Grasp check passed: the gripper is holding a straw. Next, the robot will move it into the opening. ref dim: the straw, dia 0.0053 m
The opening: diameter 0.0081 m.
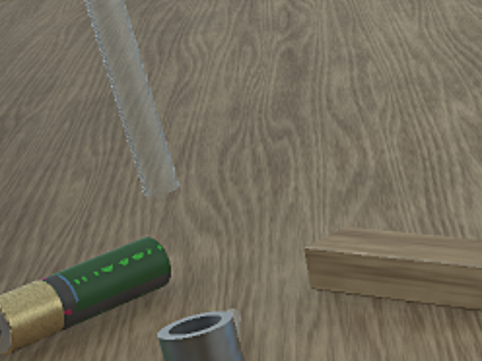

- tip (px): [162, 190]
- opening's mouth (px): [195, 325]
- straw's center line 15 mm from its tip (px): [132, 93]
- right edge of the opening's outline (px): [221, 317]
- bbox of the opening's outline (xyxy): [168, 315, 221, 335]
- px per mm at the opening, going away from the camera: 1.7
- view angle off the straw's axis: 76.8 degrees
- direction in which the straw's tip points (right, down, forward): [0.24, 0.94, 0.24]
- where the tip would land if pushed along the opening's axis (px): [196, 322]
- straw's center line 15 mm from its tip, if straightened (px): [136, 91]
